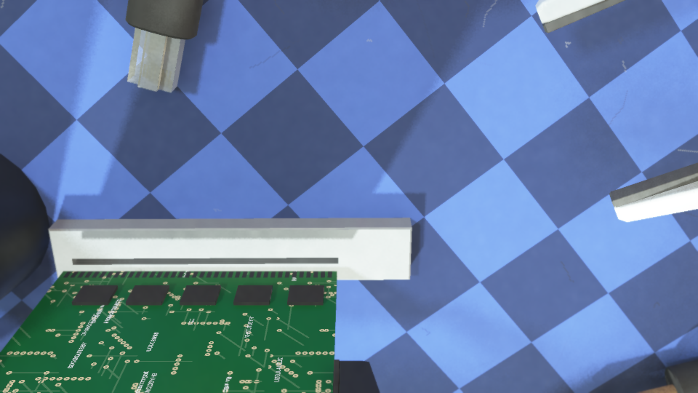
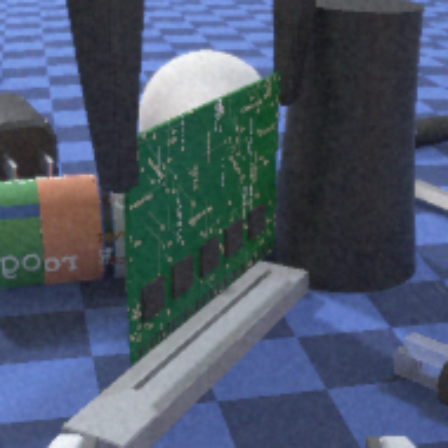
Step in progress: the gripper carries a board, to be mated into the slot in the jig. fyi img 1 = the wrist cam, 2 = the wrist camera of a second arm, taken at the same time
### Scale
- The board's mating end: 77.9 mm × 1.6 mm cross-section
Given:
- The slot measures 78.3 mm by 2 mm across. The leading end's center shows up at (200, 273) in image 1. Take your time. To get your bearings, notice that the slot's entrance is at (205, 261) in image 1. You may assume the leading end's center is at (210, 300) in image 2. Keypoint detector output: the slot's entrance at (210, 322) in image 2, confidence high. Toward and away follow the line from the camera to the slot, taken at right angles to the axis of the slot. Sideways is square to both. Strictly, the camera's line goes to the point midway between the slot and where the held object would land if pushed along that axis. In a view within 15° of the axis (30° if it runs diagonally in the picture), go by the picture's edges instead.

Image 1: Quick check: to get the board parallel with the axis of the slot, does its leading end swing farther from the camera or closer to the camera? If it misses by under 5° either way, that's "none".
none
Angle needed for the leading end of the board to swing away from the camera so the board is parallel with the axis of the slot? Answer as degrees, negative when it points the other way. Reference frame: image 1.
0
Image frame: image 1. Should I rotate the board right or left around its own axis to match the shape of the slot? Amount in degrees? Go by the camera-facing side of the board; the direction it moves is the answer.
0°
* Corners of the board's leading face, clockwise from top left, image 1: (69, 270), (331, 270), (331, 275), (70, 275)
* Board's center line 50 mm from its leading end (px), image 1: (155, 384)
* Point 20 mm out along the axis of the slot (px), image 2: (210, 255)
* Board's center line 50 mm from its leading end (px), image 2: (212, 119)
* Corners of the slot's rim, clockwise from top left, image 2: (133, 386), (265, 271), (271, 272), (141, 388)
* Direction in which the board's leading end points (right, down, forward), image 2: [-0.05, 0.88, 0.47]
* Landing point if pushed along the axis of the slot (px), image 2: (209, 322)
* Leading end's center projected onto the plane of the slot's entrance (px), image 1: (205, 261)
